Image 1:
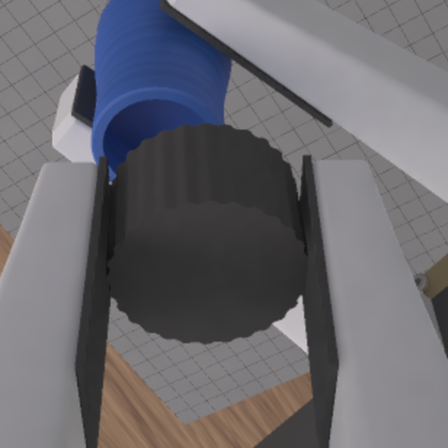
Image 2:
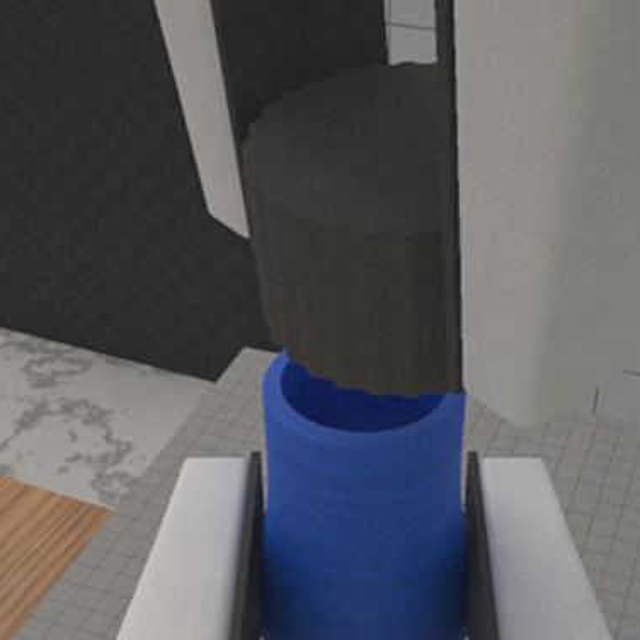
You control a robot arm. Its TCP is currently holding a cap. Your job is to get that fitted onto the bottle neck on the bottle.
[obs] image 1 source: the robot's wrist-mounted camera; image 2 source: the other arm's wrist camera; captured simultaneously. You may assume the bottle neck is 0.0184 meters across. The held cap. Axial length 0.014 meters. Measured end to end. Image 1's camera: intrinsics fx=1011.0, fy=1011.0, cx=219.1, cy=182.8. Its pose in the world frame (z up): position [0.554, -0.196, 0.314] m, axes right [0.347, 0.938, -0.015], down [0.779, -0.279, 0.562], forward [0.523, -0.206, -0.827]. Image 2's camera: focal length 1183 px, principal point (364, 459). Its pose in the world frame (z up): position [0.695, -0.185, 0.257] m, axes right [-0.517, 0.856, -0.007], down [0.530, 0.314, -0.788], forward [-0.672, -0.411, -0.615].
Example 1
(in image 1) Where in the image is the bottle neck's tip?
(157, 146)

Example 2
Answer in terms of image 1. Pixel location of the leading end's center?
(203, 197)

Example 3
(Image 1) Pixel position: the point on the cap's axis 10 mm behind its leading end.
(207, 252)

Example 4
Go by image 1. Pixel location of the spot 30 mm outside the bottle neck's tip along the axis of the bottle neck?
(148, 292)

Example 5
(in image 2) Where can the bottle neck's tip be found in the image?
(364, 380)

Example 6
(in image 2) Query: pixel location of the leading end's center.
(411, 297)

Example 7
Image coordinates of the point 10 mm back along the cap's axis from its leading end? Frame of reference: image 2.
(408, 189)

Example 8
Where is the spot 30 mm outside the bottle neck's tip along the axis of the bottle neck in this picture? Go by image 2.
(364, 49)

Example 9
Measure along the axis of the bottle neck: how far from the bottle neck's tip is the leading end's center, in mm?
11.8 mm

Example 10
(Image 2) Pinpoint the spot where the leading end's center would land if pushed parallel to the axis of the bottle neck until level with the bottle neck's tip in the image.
(408, 413)

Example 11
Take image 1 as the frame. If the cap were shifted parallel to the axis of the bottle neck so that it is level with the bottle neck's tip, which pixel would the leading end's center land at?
(203, 147)

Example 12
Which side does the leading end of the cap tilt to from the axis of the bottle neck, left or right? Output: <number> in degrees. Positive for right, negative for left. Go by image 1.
-2

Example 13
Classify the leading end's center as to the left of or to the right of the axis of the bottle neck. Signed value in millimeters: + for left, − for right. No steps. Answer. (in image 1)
-6.2

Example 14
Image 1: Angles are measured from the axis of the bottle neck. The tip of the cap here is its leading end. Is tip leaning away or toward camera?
toward

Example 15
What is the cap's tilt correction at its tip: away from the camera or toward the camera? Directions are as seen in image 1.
The tip needs 5° away from the camera.

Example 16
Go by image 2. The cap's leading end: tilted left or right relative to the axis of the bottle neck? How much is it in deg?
right, 3°
